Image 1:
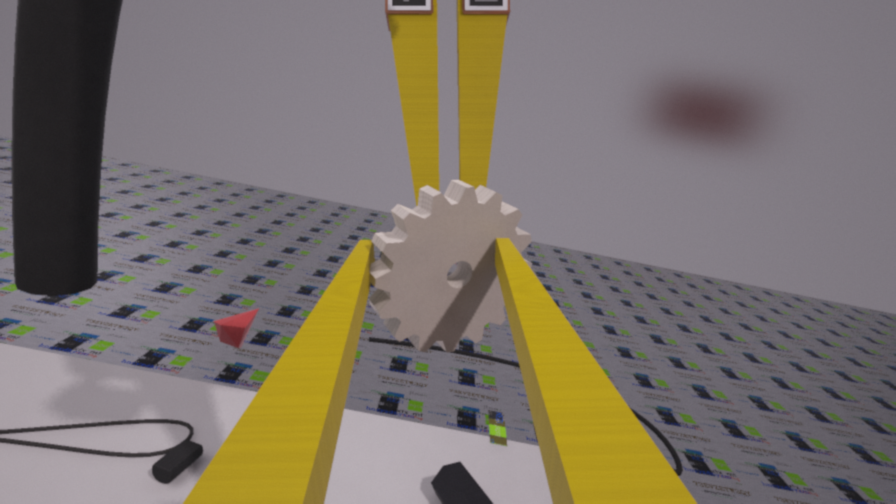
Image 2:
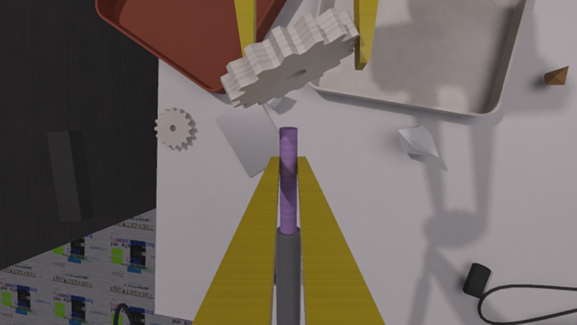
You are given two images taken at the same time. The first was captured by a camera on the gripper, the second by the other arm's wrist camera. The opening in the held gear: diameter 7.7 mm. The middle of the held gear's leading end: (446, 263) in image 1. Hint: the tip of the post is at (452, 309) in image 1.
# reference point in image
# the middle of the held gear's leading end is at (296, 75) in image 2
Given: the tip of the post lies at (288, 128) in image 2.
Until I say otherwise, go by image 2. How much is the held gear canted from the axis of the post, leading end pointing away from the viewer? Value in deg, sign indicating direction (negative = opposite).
-17

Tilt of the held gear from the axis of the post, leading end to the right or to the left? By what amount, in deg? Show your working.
Leading end at (296, 75)
10 mm back along its center line: (283, 48)
If it were straight, that would be at (296, 43)
The difference has a component of 13.3 px to the left
At about 3.03 px/mm, that's 13.3 / 3.03 = 4.4 mm
Its back end leans asin(4.4 / 10) = 26° that way, so its leading end points to the right
So: right, 26 degrees

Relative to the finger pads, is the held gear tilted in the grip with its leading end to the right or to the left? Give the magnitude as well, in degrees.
right, 26 degrees

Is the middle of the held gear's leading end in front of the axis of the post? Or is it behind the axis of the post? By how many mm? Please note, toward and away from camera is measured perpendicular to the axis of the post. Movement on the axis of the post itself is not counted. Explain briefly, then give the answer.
Image 2: leading end at (296, 75), post at (288, 128)
Image 1: leading end at (446, 263), post at (452, 309)
Let g be the gap along the axis, d the offset away from image 2's camera, and s the offset to the right in image 2
s ≈ 2.7 mm
In image 2 it looks 17.5 mm out along the axis: 0.98 g + 0.18 d = 17.5
In image 1 it looks -12.8 mm out along the axis: 0.21 g + 0.96 d - 0.17 s = -12.8
Solving: g = 21.1 mm, d = -17.5 mm
So: in front, 17.5 mm
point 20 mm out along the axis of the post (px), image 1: (455, 324)
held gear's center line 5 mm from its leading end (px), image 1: (454, 270)
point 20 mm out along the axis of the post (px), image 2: (288, 77)
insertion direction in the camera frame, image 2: [0.00, 0.96, 0.29]
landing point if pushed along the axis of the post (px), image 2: (295, 137)
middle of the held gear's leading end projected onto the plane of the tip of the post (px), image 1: (444, 255)

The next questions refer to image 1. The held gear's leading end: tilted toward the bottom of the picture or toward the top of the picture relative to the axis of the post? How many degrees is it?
up, 15 degrees

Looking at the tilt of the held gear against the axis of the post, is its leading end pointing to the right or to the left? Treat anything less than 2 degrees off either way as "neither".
left
